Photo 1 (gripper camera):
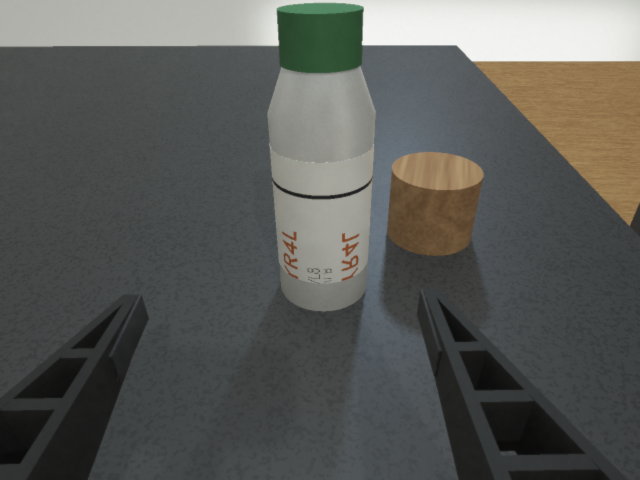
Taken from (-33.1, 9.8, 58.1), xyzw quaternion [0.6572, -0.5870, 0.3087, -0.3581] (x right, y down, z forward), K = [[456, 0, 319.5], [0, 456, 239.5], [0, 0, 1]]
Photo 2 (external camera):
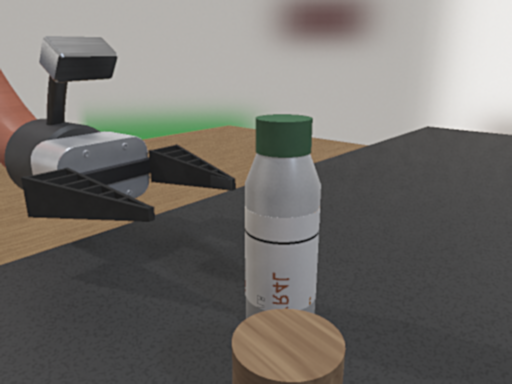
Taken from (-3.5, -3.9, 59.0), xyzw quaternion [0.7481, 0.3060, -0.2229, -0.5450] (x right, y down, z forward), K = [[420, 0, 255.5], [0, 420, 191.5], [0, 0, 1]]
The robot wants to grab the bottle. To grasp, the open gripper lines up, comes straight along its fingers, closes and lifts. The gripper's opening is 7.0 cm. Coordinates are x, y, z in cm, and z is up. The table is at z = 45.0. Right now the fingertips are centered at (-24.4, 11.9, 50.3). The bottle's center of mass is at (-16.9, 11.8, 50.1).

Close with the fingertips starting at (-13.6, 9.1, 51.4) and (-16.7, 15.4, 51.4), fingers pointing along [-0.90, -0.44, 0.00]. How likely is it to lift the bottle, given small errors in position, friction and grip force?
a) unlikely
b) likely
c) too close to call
a
